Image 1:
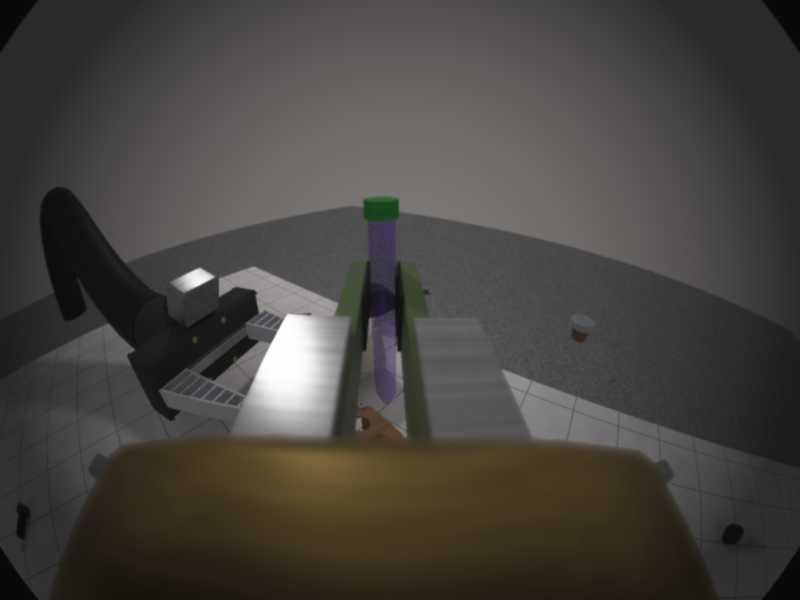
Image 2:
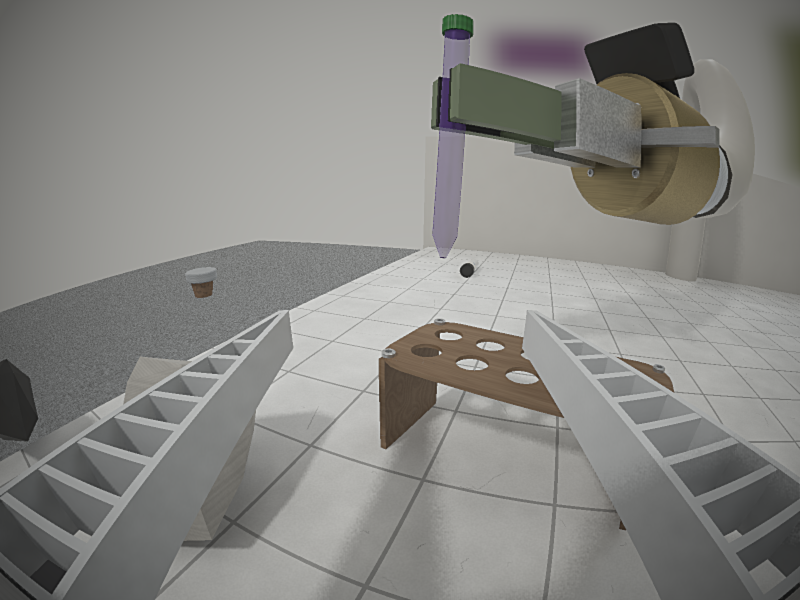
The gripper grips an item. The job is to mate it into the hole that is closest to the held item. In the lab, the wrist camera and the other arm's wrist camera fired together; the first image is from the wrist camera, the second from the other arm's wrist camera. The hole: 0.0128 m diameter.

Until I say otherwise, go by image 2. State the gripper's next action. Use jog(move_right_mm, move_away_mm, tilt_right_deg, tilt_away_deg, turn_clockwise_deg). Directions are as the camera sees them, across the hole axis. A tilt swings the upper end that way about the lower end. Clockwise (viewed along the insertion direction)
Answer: jog(4.2, -2.4, -3, 1, 0)
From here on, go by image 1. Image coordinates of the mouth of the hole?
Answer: (380, 442)
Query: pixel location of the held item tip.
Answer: (386, 402)
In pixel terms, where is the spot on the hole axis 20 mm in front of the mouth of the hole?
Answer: (379, 422)
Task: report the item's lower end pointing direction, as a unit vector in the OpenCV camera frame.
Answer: [0.00, 0.88, 0.47]
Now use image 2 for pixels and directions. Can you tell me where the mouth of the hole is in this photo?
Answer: (448, 334)
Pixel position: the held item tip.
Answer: (443, 257)
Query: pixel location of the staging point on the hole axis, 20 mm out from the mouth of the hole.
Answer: (451, 291)
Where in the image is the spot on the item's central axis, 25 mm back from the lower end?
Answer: (447, 199)
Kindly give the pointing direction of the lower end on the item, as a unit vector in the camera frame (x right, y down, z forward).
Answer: [-0.06, 0.95, 0.30]
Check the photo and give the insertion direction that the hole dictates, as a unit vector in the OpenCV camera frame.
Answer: [-0.02, 0.96, 0.28]
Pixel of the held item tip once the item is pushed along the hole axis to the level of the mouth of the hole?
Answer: (439, 331)
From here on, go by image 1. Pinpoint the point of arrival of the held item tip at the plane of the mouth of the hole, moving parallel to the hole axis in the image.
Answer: (386, 438)
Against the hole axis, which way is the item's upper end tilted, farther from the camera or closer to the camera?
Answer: Closer
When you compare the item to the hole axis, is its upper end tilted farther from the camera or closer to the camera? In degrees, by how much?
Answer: 2 degrees closer
